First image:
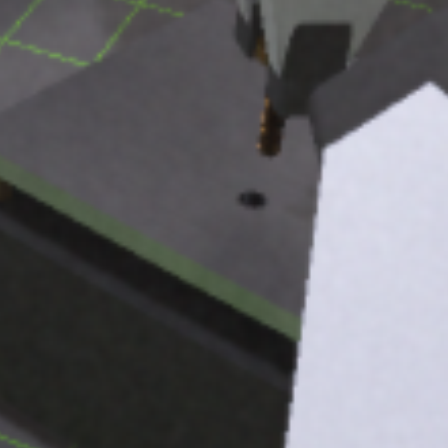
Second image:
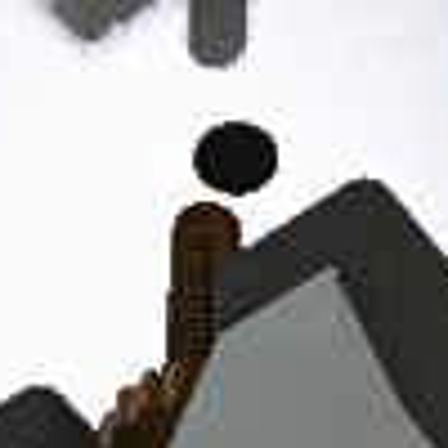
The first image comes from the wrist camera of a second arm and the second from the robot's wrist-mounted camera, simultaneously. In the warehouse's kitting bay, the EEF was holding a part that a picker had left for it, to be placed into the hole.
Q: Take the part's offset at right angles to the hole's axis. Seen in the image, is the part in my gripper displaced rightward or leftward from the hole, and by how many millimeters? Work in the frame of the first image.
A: Rightward, 1 mm
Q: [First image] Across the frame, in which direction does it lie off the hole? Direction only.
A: right
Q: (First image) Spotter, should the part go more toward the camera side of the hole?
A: Yes
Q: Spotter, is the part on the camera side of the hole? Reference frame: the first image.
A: No
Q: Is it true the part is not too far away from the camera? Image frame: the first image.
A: No
